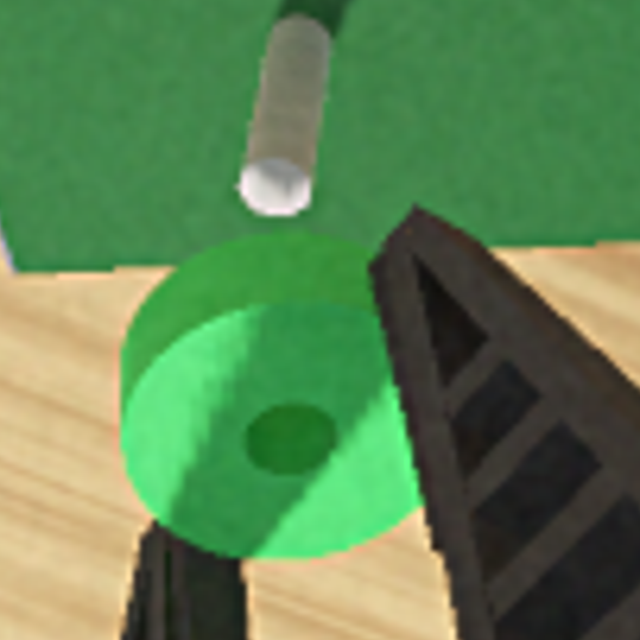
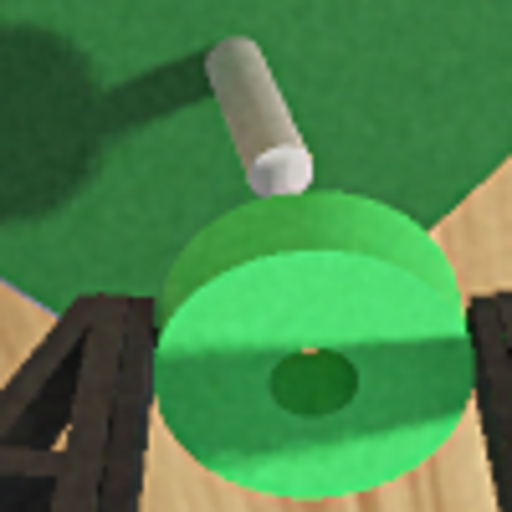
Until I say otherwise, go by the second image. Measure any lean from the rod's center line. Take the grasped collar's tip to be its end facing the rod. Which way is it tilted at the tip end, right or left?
right
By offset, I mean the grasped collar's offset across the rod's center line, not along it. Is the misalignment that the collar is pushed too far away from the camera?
No
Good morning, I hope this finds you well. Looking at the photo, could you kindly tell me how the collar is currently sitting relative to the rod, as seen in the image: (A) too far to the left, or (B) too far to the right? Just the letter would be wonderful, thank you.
A
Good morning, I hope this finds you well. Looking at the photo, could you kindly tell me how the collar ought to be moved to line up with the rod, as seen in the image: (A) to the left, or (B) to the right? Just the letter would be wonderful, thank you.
B
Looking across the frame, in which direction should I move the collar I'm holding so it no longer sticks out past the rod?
To the right.
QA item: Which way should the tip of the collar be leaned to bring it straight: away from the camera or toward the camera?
The tip should be leaned 9.0° toward the camera.
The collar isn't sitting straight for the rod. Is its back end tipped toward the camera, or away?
Toward
